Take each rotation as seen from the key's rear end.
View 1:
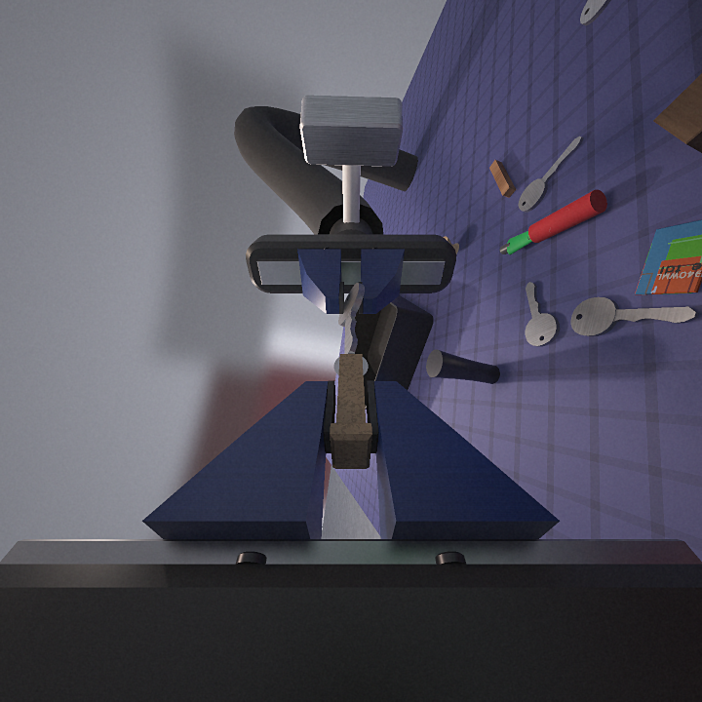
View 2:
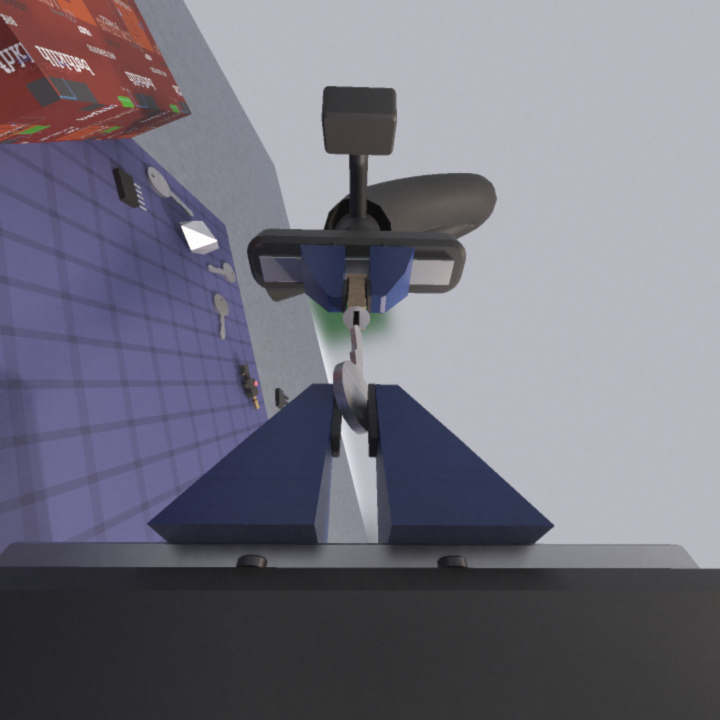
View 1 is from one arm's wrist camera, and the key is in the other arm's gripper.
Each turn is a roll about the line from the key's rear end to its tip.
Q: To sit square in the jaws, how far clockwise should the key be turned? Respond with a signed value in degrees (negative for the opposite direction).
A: 28

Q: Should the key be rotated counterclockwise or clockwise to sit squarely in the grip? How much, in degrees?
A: clockwise, 28°
